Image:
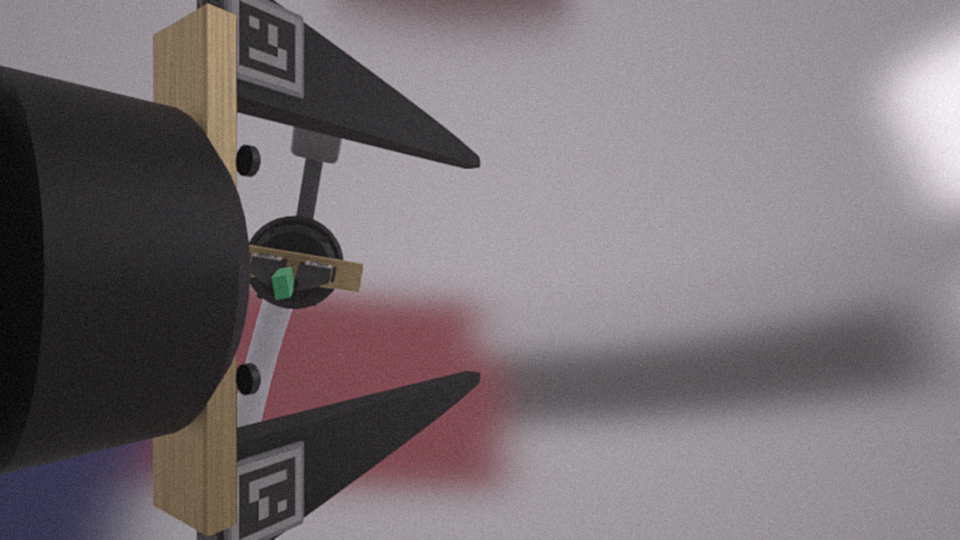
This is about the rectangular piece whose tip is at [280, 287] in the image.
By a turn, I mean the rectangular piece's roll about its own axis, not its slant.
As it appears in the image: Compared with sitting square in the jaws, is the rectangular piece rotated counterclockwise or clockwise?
Counterclockwise

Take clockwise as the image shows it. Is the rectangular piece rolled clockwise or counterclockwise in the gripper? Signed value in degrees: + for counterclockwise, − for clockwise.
19.1

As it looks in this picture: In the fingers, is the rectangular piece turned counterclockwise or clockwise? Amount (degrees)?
19.1 degrees counterclockwise
